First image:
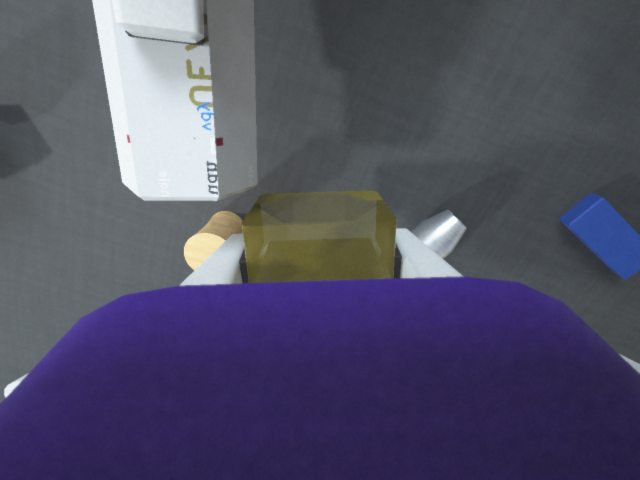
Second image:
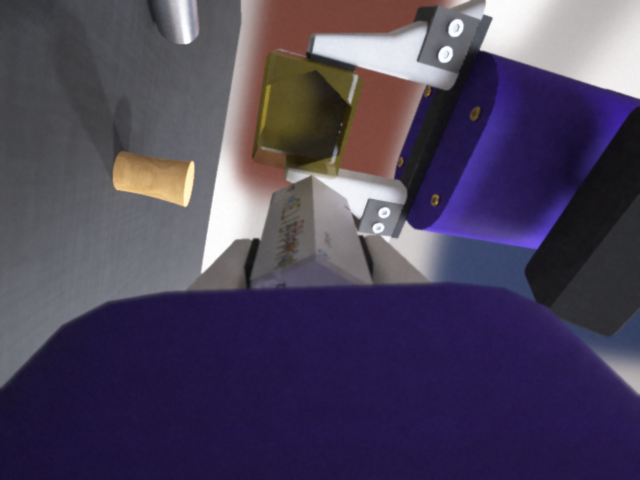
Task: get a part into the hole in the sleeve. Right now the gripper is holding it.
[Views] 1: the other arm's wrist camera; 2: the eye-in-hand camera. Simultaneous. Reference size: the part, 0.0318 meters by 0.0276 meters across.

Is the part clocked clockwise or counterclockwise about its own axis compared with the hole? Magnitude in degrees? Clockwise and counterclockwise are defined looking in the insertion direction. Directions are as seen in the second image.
Counterclockwise, 8°
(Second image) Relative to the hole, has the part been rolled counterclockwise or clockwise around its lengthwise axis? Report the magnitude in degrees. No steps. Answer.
Counterclockwise, 8°
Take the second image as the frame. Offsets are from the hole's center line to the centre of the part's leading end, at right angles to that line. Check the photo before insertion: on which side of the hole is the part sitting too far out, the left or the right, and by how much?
The right, 3 mm
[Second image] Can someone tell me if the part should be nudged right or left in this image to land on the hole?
It should be nudged left.
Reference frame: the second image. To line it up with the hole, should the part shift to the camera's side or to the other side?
the camera's side
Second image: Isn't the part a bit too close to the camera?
No
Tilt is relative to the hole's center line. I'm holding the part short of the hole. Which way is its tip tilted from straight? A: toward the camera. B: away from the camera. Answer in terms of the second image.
B
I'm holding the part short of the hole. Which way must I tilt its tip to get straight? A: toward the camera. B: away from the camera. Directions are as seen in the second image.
A
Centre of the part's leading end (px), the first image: (192, 187)
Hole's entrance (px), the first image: (318, 205)
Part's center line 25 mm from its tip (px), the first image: (182, 76)
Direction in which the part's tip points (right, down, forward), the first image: [-0.05, 0.93, 0.36]
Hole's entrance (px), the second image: (304, 122)
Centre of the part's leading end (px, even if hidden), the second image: (308, 214)
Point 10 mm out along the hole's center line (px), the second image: (304, 129)
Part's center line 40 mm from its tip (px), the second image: (309, 271)
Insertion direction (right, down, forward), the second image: [-0.02, -0.53, 0.85]
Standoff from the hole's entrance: 8 mm
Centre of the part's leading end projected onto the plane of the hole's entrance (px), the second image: (308, 205)
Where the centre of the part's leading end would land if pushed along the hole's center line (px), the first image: (197, 218)
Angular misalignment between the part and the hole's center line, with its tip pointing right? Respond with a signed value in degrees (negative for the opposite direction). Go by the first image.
-4
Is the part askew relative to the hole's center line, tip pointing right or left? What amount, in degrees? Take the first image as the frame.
Left, 4°
